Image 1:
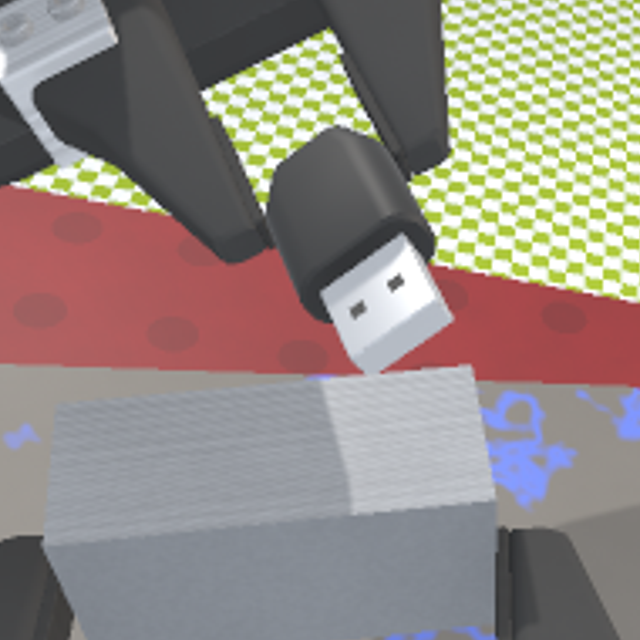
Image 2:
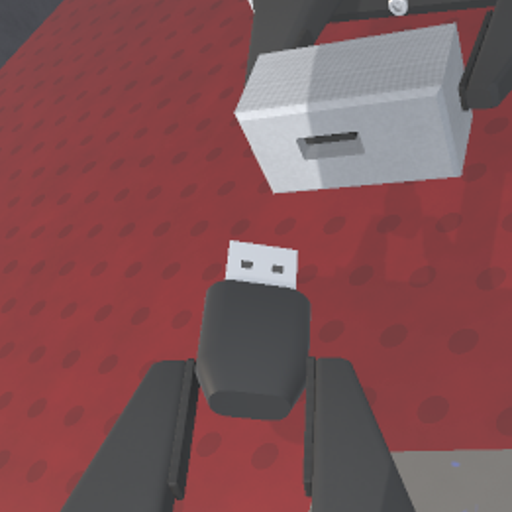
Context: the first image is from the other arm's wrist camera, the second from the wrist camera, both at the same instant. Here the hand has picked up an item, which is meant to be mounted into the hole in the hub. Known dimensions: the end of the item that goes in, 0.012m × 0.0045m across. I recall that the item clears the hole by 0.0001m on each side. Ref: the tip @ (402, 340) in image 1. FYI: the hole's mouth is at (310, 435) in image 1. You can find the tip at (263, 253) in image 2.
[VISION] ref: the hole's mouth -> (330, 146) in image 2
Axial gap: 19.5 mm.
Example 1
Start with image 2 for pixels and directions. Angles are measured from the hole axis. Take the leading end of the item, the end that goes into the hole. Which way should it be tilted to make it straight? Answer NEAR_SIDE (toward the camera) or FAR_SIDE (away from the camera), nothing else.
NEAR_SIDE
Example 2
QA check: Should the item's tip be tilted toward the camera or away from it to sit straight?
The tip should be tilted 9° toward the camera.
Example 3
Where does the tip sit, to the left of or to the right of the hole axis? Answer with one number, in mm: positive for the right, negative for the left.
-5.2
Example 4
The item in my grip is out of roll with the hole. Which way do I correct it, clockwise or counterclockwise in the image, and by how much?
Counterclockwise, by 28°.
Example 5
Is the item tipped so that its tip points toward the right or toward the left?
Its tip points toward the left.
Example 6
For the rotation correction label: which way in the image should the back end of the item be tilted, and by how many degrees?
Left, 10°
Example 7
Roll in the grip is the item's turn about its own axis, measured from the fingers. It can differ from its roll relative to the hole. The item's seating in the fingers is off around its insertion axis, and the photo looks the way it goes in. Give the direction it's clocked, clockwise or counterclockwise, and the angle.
clockwise, 12°
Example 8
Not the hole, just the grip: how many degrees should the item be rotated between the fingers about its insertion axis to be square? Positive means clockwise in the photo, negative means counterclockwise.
-12°
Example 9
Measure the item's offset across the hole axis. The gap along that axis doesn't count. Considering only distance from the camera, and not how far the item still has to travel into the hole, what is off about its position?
It is too far from the camera
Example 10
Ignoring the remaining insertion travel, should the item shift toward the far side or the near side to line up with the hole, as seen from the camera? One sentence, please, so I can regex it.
It should shift toward the near side.
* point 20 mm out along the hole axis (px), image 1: (300, 302)
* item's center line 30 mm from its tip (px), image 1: (325, 182)
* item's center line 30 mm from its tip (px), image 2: (251, 386)
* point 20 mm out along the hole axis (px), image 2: (304, 226)
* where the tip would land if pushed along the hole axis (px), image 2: (289, 178)
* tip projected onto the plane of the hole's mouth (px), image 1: (420, 467)
